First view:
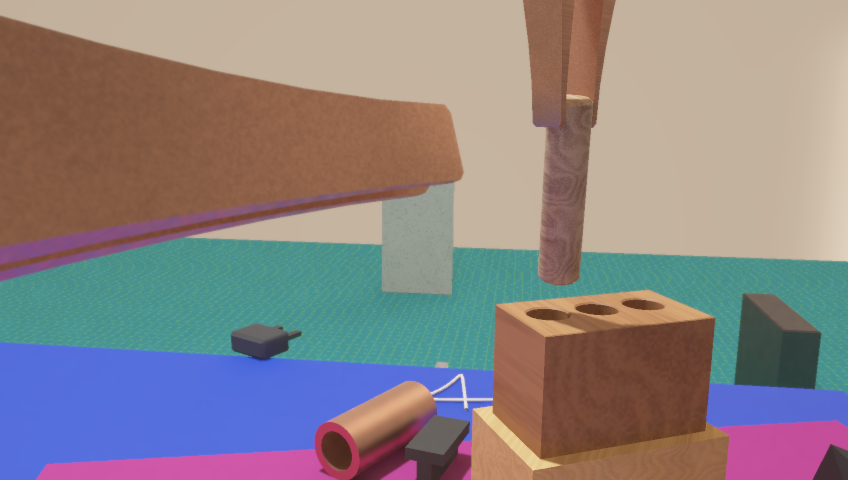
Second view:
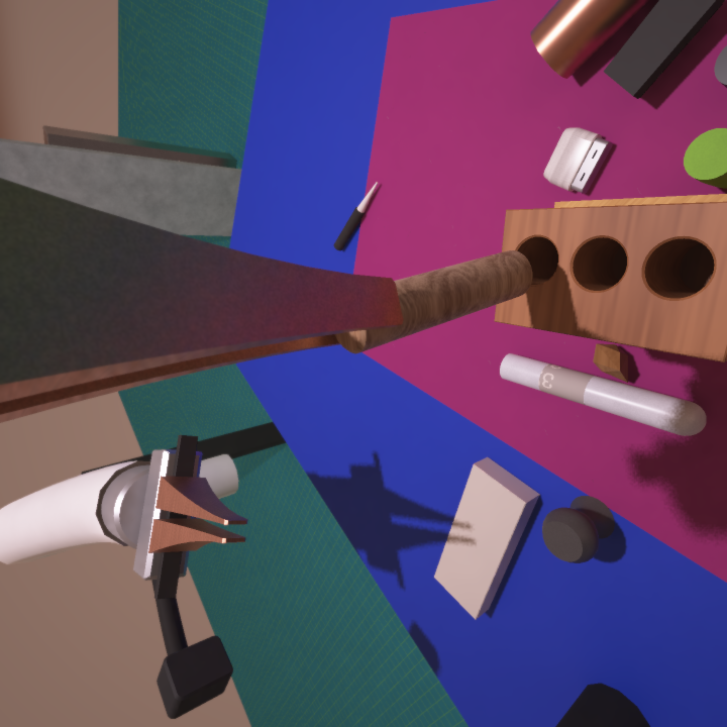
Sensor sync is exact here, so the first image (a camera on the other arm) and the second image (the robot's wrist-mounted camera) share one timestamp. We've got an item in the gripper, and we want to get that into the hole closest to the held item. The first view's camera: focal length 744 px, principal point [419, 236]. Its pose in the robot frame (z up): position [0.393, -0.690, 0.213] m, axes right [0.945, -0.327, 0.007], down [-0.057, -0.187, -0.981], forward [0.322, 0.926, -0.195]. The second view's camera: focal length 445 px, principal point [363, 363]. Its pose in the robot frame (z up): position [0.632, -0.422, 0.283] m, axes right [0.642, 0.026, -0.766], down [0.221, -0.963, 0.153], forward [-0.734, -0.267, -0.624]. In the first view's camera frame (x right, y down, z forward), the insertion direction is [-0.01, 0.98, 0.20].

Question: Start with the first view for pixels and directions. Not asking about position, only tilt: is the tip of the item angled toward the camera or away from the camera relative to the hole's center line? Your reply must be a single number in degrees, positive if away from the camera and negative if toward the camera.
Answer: 10.9
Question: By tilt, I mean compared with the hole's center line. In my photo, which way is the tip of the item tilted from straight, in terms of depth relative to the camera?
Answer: Away from the camera
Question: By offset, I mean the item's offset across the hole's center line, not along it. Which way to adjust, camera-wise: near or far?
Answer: Far.
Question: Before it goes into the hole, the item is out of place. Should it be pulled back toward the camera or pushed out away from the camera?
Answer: Pushed out
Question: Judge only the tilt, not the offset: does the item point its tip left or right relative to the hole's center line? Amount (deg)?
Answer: Left, 1.0 degrees
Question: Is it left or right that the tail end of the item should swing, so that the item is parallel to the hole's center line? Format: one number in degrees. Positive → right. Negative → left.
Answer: -1.0
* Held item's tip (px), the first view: [558, 277]
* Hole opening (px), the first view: [547, 313]
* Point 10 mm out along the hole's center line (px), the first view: [548, 290]
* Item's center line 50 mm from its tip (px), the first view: [566, 158]
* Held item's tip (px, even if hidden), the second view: [514, 273]
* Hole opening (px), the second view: [534, 261]
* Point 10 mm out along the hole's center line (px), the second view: [520, 261]
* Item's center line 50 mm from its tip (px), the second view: [408, 306]
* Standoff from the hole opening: 16 mm
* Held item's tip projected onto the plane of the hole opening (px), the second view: [537, 272]
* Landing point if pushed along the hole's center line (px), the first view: [556, 315]
